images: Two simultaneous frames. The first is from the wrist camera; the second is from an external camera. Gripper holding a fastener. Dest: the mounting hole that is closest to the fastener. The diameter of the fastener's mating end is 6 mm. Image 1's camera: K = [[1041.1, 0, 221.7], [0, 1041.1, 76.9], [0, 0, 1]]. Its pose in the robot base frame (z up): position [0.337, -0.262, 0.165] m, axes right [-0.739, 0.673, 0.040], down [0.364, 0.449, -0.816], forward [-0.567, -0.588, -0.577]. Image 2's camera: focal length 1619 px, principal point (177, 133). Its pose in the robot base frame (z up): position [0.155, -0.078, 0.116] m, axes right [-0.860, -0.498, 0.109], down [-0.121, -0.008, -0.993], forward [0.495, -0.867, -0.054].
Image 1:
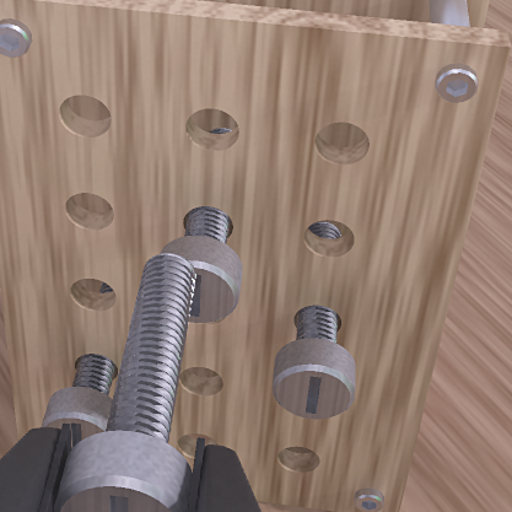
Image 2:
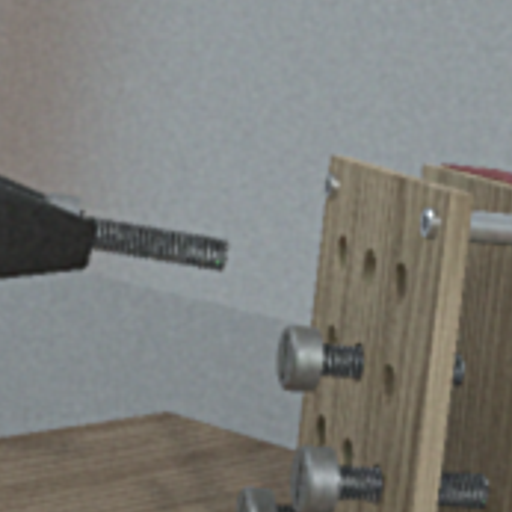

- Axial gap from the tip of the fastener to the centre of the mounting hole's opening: 25.7 mm
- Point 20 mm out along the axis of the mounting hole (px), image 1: (190, 236)
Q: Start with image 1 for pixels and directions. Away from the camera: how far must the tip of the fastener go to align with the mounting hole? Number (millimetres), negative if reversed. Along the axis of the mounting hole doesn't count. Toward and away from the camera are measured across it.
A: -0.3
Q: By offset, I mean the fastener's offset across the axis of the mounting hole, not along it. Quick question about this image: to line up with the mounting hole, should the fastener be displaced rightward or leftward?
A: It should be displaced rightward.
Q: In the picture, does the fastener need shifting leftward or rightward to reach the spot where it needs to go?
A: It needs shifting rightward.
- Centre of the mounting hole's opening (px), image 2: (368, 267)
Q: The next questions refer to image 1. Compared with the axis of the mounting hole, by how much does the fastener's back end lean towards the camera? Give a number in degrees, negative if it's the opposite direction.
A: 4.8
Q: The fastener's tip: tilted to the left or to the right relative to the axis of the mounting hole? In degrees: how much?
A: Left, 0.9°
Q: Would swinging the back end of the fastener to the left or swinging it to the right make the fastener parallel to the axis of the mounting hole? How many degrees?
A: Left, 0.9°
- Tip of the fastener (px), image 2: (223, 255)
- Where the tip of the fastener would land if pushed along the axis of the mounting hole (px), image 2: (366, 267)
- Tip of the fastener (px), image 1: (169, 272)
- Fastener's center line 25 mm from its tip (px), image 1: (132, 458)
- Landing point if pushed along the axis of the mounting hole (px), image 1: (201, 130)
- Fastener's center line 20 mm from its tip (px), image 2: (111, 236)
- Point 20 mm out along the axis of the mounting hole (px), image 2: (257, 258)
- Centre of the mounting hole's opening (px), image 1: (212, 130)
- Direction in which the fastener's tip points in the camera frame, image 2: [0.96, 0.18, 0.22]
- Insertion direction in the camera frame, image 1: [0.12, -0.57, 0.81]
